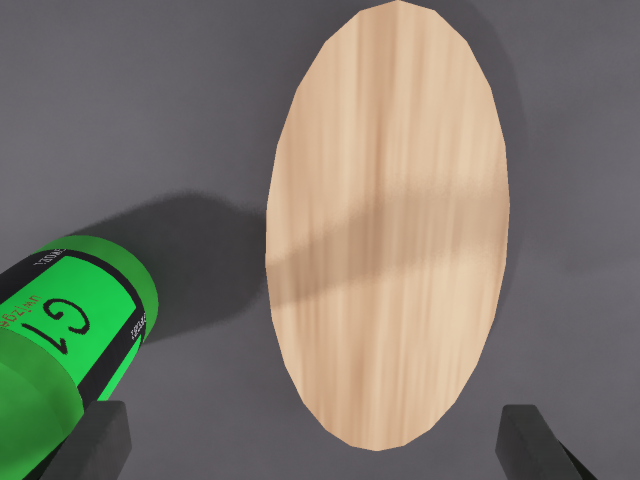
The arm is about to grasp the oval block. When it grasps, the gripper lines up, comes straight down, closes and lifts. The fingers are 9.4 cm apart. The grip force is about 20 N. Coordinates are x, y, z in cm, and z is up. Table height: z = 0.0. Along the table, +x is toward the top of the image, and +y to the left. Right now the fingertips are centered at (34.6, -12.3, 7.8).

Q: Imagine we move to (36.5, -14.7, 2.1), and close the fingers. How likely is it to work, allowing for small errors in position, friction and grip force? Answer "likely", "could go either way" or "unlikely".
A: could go either way
